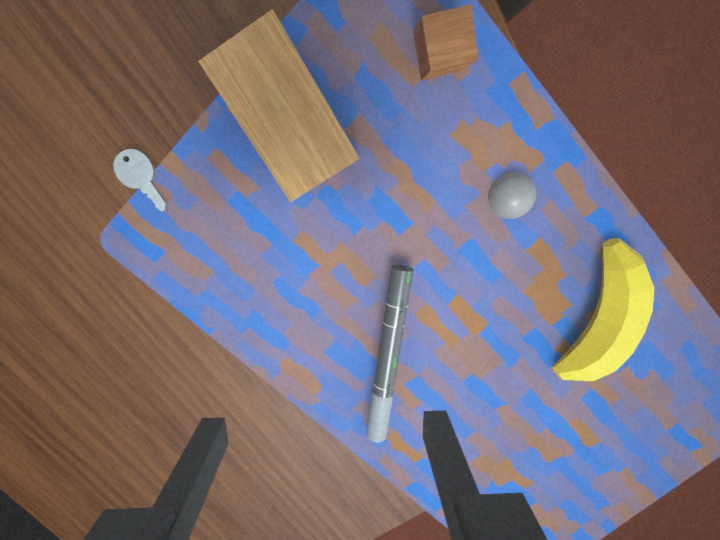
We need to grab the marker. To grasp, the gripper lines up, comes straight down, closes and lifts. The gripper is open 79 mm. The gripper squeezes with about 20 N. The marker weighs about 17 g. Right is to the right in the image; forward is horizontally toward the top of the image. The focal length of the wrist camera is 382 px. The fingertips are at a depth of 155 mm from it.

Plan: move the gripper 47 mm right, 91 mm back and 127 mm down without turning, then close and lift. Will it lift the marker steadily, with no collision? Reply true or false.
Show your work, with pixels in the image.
Open fingertips: [346, 417] and [445, 414]
Their height above the table: 7 mm
Way in: clear.
The fingers overlap it by 9 mm from their tips.
Width at the pads: 15 mm
Once gripped, the pads press on it head-on.
Weight: about 17 g
Center of mass: [388, 357], 53 mm horizontally from the middle of where it's gripped
The pads can hold that.
Answer: true
